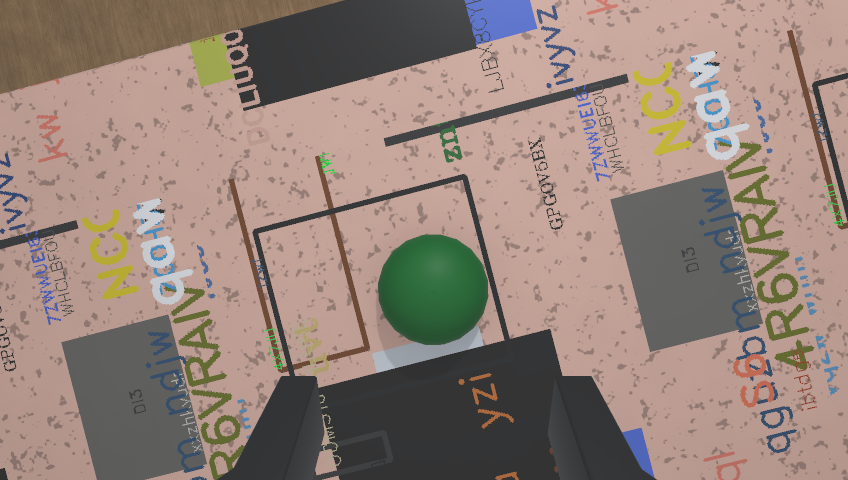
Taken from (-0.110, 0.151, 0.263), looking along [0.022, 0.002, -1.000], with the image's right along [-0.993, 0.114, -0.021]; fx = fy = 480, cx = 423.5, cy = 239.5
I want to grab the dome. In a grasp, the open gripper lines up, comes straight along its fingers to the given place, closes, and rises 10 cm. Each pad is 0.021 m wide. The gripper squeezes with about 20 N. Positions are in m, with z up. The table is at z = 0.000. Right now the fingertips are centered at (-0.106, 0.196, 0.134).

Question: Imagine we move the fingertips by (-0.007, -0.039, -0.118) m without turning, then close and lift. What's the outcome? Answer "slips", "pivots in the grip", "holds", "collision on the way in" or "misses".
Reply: slips

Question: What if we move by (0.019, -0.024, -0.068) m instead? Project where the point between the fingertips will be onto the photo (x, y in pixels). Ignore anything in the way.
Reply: (382, 295)

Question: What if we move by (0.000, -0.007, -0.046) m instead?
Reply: (432, 343)
